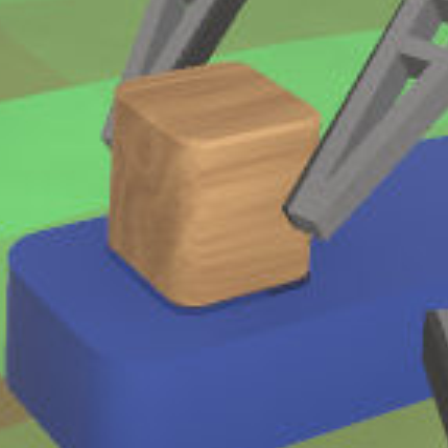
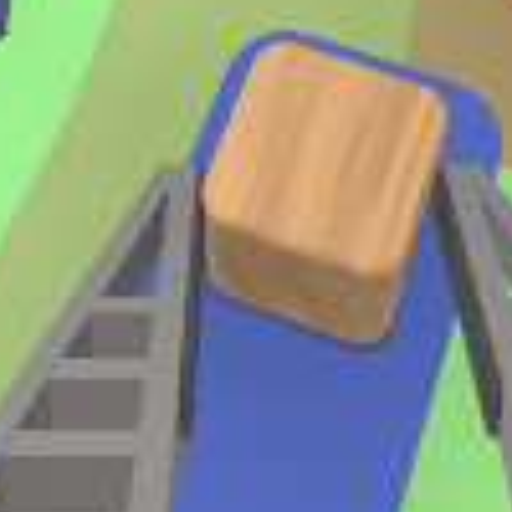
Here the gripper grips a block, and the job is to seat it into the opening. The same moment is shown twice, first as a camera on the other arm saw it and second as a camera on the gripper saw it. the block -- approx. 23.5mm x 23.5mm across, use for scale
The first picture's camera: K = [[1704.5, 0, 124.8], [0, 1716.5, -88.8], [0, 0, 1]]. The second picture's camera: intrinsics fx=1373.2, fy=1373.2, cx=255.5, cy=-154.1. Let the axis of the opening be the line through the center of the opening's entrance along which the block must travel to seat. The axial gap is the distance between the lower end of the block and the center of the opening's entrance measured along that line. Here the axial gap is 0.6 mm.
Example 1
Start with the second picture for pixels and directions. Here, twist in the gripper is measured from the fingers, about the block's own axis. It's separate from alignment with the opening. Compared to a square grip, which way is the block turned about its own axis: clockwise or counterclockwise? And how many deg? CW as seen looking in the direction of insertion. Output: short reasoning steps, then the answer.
Across its lower end, its midline runs from (238, 203) to (403, 263)
Square in the fingers, that would run from (233, 233) to (407, 233)
So it's rolled about 21° clockwise
=> Clockwise, 21 degrees
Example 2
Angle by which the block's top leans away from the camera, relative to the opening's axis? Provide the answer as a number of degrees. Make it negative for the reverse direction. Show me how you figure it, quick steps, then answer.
If it were straight, the block would be seen about 21° from end-on
It's seen about 21° from end-on
Its top leans 21 - 21 = 0°
=> 0
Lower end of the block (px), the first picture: (206, 258)
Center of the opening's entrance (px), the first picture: (206, 261)
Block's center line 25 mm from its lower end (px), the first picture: (216, 101)
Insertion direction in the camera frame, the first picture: [-0.04, 0.95, 0.31]
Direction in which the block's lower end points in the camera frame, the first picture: [-0.05, 0.95, 0.31]
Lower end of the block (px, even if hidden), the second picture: (320, 233)
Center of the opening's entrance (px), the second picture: (320, 235)
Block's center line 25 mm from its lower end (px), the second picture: (328, 151)
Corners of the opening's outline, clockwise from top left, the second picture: (263, 120), (439, 181), (383, 363), (194, 292)
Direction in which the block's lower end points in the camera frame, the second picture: [0.00, 0.59, 0.81]
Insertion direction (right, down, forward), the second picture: [0.00, 0.59, 0.81]
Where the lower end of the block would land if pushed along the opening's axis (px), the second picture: (320, 234)
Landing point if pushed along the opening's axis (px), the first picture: (206, 262)
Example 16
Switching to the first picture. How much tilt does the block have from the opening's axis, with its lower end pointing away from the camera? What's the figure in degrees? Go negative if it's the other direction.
0
